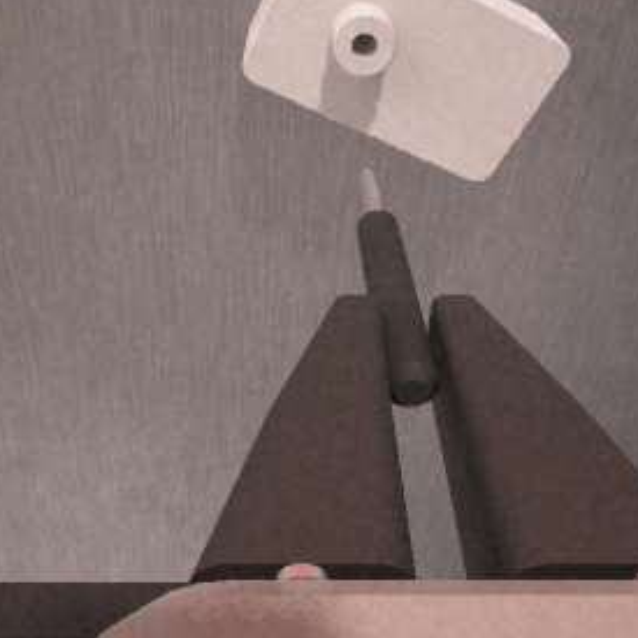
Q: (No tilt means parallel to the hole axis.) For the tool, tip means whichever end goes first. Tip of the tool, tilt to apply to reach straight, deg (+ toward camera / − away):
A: 4°
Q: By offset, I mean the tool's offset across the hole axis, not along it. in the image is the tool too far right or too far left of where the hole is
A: too far left
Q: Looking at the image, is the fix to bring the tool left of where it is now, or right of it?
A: The fix is to bring it right.
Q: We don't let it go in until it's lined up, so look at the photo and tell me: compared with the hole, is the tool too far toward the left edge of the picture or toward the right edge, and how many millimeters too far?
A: Toward the left edge, 5.6 mm
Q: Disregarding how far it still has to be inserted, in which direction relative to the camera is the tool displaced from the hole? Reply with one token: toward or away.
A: away
